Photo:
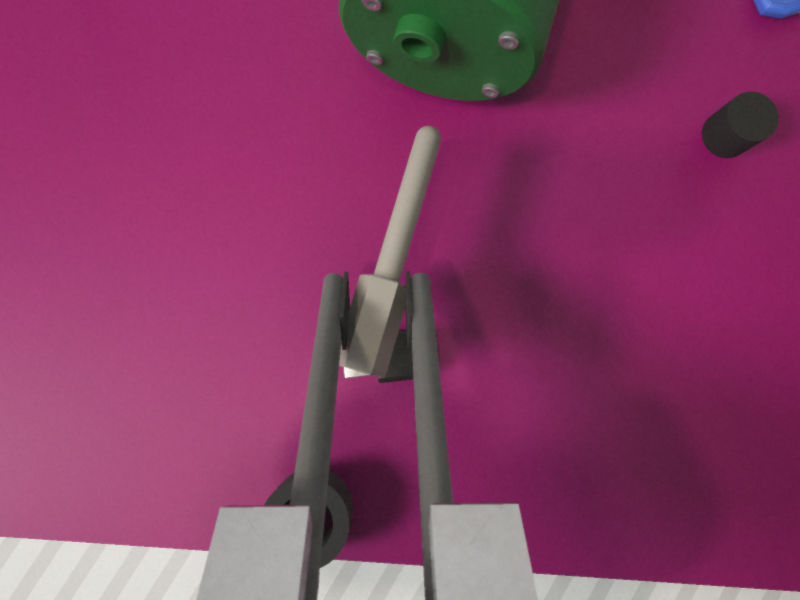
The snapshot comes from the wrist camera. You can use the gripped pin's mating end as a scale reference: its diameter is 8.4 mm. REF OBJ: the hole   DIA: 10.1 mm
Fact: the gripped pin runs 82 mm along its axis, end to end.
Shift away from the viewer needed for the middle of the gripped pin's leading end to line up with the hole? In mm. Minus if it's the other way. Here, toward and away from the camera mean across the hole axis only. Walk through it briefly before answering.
Tip at (431, 127), hole at (416, 48)
Gap along the axis ≈ 19.4 mm
Pushed straight in, it lands at (447, 73)
Its miss has a component of 14.1 px away from the viewer
Scale that way ≈ 1.68 px/mm
Offset = 14.1 / 1.68 = 8.4 mm
=> -8.4
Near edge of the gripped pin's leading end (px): (432, 125)
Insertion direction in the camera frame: [0.28, -0.95, 0.12]
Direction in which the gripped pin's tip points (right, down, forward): [0.28, -0.95, 0.12]
